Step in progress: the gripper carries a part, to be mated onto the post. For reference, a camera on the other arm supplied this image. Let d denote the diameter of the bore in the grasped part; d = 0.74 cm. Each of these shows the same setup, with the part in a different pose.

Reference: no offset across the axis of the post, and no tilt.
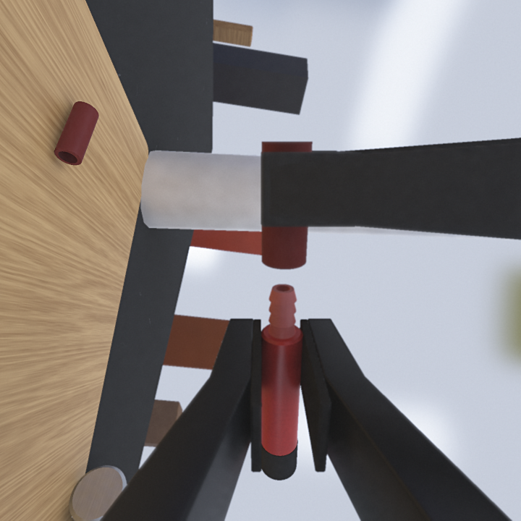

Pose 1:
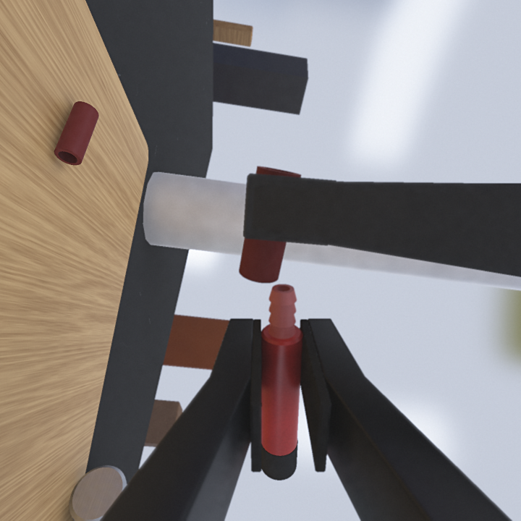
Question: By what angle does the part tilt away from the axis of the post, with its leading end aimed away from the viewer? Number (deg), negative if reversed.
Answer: -1
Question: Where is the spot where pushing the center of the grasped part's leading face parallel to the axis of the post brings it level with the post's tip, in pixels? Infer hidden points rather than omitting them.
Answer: (258, 278)
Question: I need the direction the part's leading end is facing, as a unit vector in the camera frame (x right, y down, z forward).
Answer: [-0.18, 0.93, 0.32]

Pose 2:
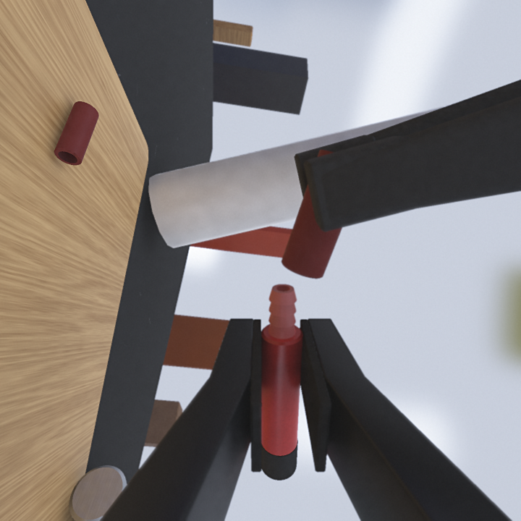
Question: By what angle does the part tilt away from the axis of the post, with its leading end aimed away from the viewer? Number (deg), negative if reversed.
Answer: -4
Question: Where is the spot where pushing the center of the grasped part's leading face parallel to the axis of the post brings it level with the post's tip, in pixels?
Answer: (300, 288)
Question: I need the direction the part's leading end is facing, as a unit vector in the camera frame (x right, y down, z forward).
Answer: [-0.30, 0.91, 0.29]

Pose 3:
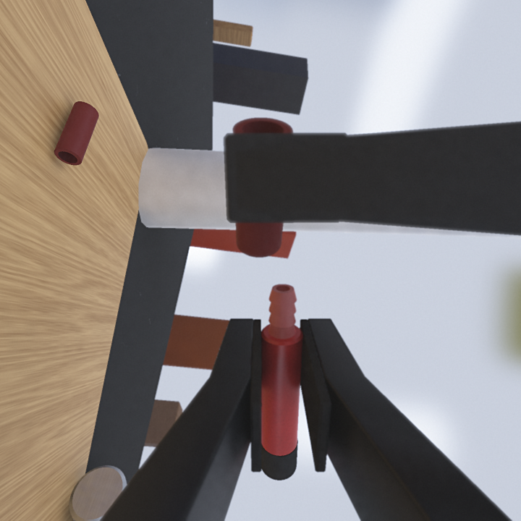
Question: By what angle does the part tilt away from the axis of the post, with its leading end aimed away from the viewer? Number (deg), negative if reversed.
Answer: 25
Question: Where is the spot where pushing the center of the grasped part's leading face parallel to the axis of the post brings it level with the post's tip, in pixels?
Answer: (258, 287)
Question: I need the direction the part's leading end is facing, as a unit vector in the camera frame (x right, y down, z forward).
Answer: [-0.03, 0.70, 0.71]

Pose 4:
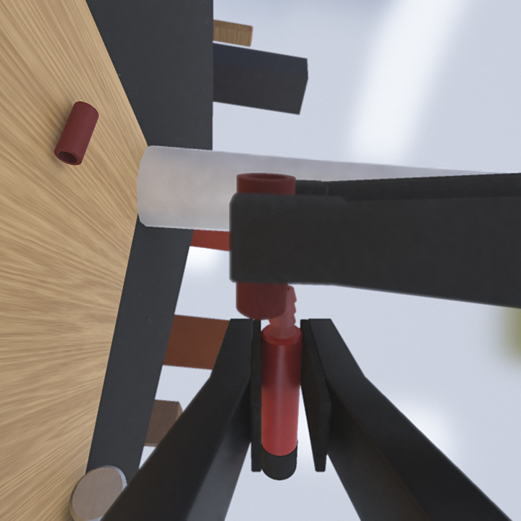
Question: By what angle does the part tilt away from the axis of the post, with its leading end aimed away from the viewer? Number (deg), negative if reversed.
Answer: 2
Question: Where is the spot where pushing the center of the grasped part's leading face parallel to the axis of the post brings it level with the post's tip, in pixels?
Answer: (261, 311)
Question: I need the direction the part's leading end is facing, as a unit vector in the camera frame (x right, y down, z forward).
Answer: [-0.03, 0.93, 0.37]

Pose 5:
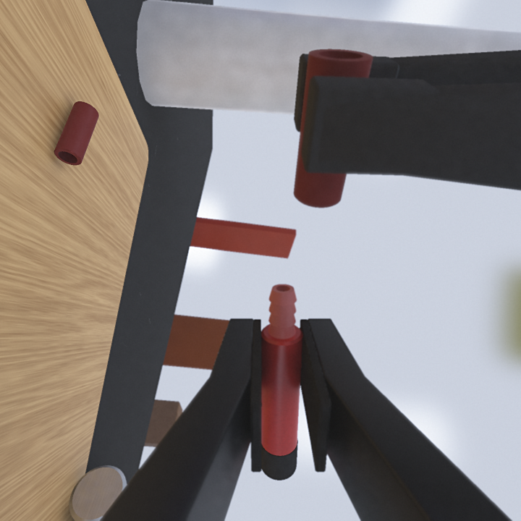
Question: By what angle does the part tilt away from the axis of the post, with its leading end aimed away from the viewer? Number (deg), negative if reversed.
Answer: 21
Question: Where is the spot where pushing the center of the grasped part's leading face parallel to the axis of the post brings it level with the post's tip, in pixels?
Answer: (311, 287)
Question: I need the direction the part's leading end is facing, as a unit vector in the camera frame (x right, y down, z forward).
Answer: [-0.03, 0.75, 0.67]

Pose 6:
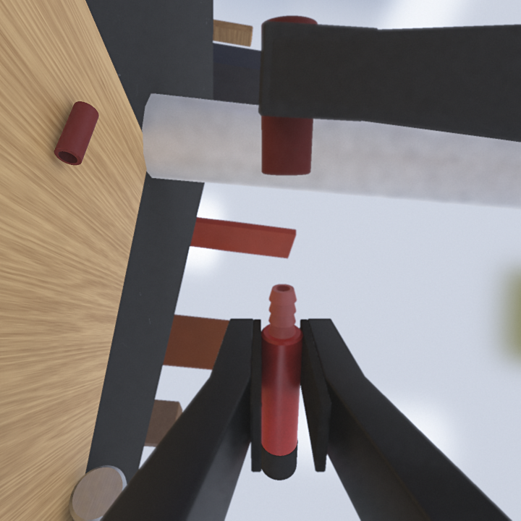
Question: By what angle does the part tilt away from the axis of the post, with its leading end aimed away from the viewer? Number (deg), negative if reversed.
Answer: 0
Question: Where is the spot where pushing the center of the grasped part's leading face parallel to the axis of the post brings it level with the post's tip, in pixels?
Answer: (283, 288)
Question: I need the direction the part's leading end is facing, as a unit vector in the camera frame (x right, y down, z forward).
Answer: [0.00, 0.94, 0.34]
